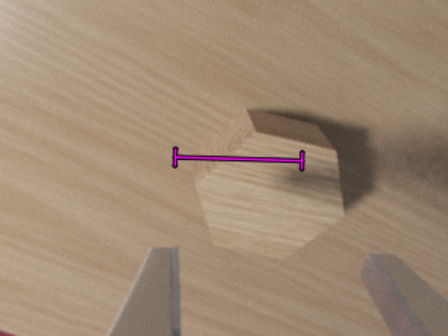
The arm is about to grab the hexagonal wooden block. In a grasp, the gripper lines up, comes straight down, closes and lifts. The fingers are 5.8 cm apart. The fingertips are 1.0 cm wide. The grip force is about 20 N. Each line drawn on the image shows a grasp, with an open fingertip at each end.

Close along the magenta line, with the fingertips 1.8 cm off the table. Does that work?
No.
